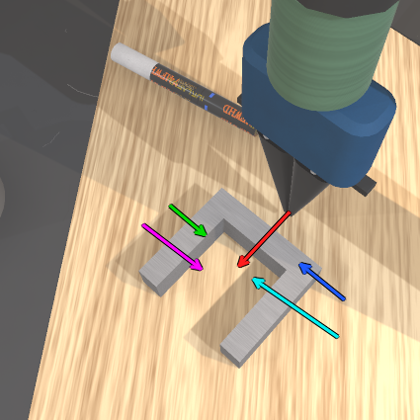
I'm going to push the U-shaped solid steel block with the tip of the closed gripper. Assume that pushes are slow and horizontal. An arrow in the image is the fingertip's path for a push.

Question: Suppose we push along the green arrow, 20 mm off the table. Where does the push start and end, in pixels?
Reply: From [170, 206] to [204, 234]

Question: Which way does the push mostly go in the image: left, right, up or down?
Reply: right

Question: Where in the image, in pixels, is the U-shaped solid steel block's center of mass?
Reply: [238, 266]

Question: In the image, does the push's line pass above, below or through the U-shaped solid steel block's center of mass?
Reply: Through it

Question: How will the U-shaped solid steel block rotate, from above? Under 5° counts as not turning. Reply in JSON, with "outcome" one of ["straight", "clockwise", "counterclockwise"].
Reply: {"outcome": "straight"}
